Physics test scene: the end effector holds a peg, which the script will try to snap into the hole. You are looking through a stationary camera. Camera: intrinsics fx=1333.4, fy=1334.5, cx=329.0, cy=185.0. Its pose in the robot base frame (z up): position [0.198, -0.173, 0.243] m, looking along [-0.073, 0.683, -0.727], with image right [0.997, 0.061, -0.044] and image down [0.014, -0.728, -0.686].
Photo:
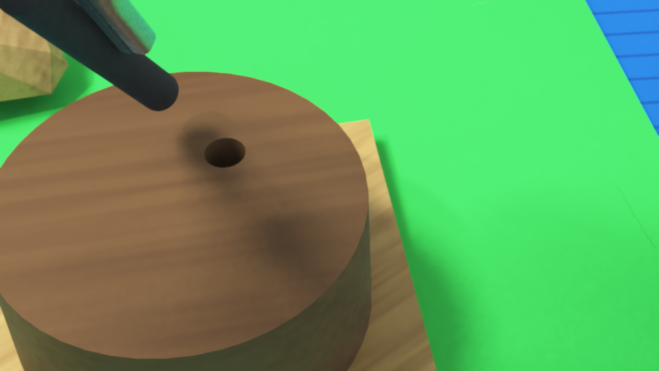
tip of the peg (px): (159, 91)
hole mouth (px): (224, 152)
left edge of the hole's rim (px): (204, 155)
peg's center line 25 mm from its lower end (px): (113, 58)
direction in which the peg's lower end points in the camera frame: [0.23, 0.19, 0.95]
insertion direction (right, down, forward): [0.04, 0.69, 0.73]
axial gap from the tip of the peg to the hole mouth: 13 mm
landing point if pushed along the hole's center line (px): (167, 134)

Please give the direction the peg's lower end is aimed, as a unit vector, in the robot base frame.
[0.17, 0.53, -0.83]

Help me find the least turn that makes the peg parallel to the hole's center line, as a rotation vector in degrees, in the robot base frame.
[-32, 10, 0]

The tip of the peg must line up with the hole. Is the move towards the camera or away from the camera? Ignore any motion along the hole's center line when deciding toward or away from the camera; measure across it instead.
towards

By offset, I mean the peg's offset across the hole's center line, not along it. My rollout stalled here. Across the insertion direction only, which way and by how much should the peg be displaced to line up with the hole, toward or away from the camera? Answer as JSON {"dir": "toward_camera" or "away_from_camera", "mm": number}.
{"dir": "toward_camera", "mm": 8}

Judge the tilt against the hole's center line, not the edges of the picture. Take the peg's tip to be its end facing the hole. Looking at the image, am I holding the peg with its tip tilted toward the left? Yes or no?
No

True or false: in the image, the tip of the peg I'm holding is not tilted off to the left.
True

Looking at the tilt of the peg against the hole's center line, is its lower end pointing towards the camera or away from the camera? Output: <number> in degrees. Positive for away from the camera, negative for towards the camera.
30

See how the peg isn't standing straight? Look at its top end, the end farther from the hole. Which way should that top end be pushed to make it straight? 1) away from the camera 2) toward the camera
1

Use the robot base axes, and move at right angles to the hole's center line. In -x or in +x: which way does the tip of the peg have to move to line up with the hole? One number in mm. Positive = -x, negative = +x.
-13

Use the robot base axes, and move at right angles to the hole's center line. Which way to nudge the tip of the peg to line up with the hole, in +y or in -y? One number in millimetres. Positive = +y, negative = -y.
-5
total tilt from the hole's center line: 34°
